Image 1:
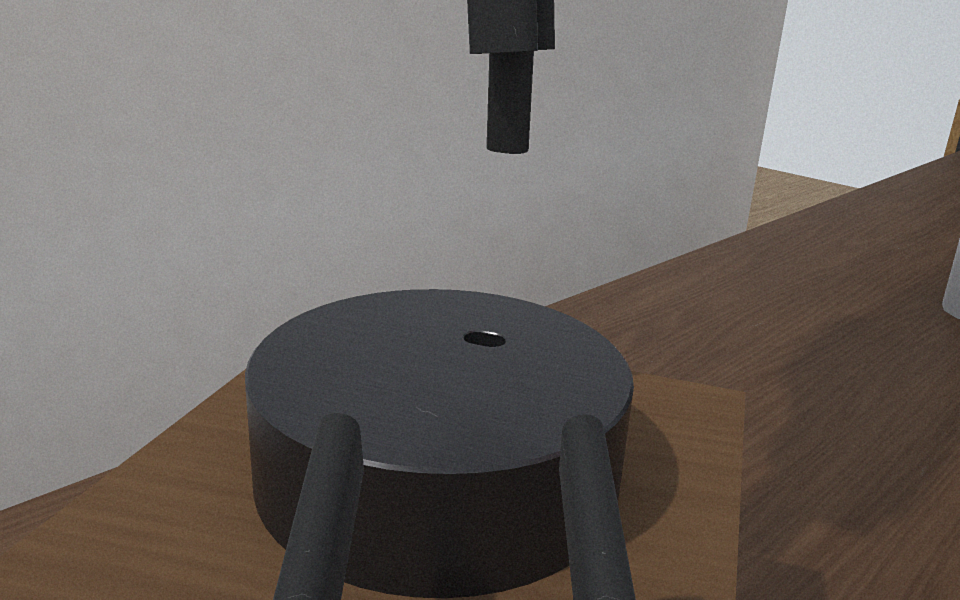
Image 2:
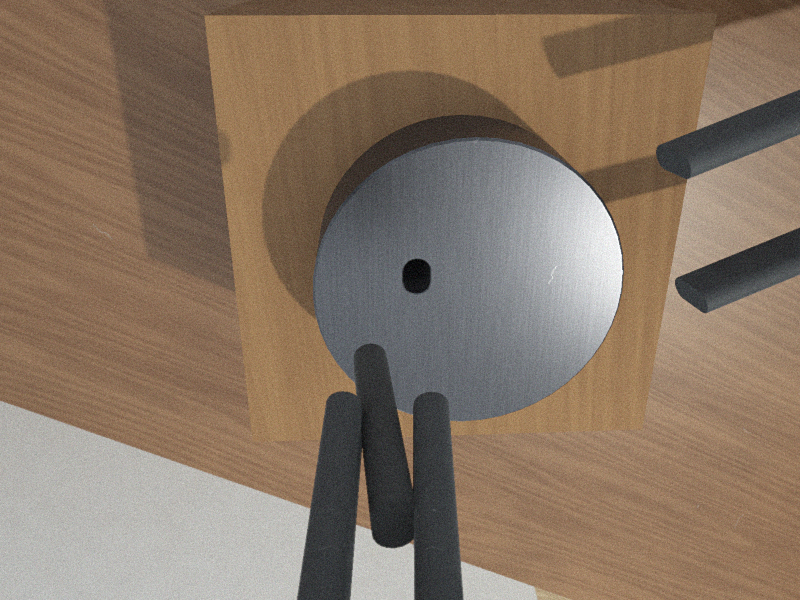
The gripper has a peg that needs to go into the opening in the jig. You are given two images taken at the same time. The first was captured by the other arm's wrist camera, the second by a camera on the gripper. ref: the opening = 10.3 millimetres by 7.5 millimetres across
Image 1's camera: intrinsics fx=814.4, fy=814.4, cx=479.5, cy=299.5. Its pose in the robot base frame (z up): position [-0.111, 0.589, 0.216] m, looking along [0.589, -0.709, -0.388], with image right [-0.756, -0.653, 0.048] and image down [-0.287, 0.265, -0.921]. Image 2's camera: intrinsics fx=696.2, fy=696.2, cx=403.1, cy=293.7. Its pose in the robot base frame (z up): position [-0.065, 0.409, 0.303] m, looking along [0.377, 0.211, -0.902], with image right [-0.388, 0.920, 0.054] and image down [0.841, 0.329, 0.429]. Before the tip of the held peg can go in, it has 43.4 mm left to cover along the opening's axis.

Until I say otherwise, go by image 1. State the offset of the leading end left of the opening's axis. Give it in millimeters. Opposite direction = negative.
-3
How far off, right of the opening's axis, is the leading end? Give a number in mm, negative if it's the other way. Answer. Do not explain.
3
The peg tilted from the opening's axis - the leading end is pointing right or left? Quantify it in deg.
right, 1°
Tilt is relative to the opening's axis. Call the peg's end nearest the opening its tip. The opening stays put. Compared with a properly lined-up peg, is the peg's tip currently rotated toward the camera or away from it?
The tip is rotated 4° away from the camera.
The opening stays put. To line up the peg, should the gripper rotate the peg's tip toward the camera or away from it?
Rotate the tip 4° toward the camera.
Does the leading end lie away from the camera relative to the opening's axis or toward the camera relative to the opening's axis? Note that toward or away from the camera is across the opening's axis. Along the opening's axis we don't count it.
away
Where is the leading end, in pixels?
[507, 149]
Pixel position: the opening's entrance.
[484, 338]
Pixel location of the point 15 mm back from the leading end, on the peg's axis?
[510, 84]
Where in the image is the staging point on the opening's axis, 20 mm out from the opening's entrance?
[489, 260]
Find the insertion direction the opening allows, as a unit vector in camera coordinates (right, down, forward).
[-0.05, 0.92, 0.39]
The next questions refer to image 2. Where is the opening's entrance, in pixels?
[416, 276]
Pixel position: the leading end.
[370, 363]
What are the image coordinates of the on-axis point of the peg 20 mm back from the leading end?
[378, 418]
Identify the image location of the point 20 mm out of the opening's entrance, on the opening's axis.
[422, 309]
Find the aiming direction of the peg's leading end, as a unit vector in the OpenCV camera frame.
[-0.12, -0.43, 0.90]
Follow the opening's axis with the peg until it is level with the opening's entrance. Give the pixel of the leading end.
[368, 280]
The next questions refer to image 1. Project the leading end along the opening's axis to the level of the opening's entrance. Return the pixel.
[497, 317]
